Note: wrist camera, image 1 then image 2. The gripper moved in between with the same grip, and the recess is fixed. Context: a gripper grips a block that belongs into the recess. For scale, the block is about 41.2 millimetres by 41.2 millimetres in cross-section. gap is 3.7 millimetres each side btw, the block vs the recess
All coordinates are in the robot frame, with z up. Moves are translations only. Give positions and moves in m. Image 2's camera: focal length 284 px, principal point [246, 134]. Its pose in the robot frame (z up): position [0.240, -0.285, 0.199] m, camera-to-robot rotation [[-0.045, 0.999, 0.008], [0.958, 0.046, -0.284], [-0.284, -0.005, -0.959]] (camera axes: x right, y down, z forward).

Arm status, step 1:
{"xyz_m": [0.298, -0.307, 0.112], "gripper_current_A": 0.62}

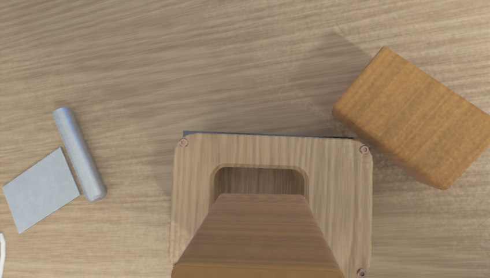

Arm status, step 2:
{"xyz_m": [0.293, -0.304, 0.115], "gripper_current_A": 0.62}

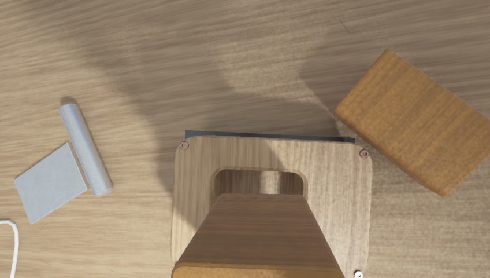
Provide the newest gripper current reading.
0.62 A
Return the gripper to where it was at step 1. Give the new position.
[0.298, -0.307, 0.112]
